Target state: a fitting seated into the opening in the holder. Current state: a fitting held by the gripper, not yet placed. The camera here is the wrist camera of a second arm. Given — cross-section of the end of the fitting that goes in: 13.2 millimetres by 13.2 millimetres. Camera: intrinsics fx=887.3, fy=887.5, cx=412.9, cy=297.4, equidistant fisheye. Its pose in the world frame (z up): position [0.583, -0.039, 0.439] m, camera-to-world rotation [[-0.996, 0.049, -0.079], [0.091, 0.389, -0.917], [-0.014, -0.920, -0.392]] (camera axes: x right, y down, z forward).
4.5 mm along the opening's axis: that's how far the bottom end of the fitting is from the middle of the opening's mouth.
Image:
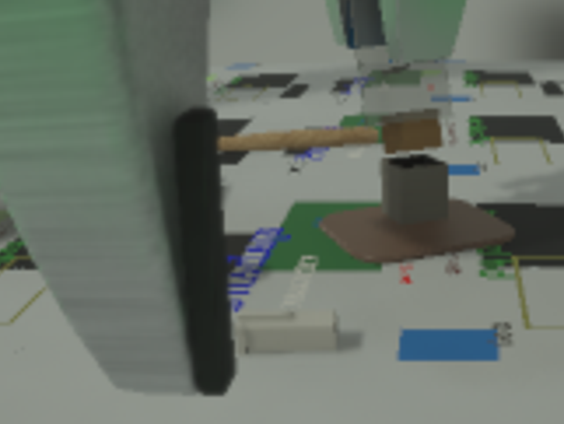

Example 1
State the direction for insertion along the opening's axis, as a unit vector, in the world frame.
[0.00, 0.00, -1.00]
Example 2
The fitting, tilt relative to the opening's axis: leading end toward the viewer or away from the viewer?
toward
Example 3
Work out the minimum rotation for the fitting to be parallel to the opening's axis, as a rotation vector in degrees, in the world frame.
[-14, -5, 0]
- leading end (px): [413, 151]
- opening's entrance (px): [413, 161]
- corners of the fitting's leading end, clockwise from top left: [386, 154], [420, 150], [441, 147], [406, 152]
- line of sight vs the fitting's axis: 90°
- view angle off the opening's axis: 76°
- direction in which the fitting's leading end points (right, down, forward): [0.12, 0.98, 0.17]
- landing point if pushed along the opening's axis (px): [413, 165]
